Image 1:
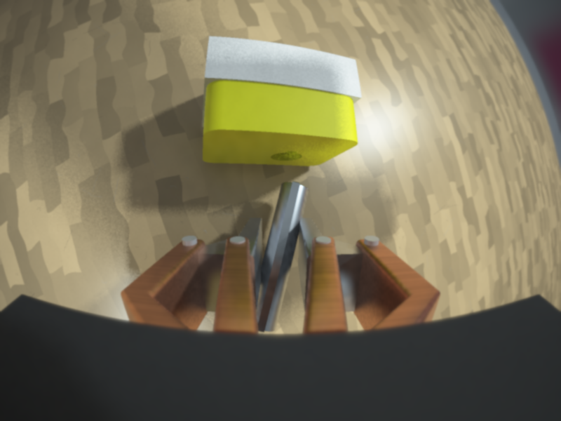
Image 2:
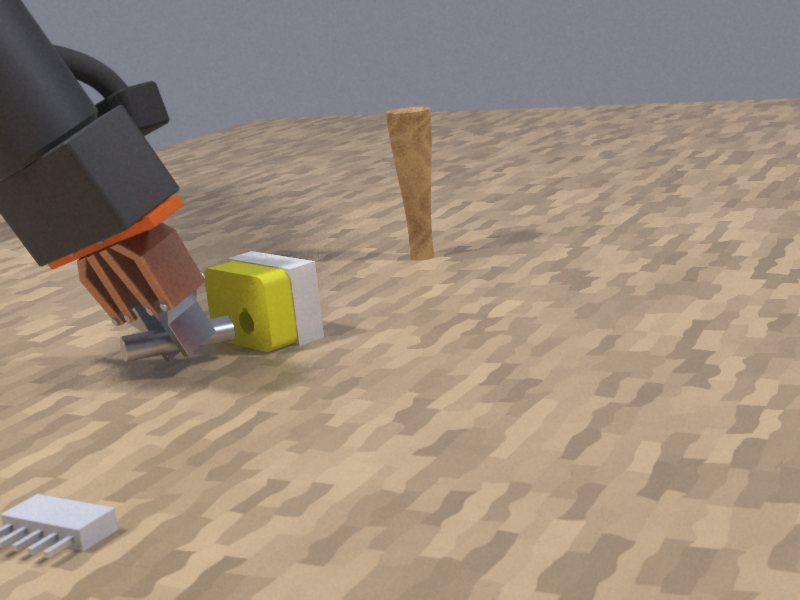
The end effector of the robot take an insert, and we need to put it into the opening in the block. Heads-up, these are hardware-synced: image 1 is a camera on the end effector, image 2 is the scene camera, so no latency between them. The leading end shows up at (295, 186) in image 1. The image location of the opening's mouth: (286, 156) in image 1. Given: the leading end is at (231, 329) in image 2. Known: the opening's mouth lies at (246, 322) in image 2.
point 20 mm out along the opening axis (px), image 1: (287, 204)
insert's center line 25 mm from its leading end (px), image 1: (281, 245)
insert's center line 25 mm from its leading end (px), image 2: (186, 338)
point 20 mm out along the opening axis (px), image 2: (216, 332)
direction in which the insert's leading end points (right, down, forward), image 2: [0.88, -0.18, 0.43]
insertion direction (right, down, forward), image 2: [0.71, -0.26, 0.65]
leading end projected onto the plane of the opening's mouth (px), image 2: (250, 323)
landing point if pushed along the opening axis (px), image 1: (294, 157)
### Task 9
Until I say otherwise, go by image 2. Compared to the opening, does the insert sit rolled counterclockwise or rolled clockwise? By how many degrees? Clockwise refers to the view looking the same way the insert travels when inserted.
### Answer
16.6° counterclockwise
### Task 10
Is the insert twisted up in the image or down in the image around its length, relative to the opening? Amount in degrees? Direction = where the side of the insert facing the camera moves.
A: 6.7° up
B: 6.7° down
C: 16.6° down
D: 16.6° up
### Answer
D
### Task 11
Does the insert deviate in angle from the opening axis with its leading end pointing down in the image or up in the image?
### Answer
down
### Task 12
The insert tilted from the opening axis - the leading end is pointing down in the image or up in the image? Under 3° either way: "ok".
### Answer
down
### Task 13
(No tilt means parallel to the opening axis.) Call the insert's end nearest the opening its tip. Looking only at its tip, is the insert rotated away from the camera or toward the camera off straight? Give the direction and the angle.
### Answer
Toward the camera, 14.9°
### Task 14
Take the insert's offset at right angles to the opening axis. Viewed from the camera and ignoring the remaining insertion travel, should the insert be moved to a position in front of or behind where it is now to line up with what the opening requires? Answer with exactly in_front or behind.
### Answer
behind
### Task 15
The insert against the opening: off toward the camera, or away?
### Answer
toward the camera
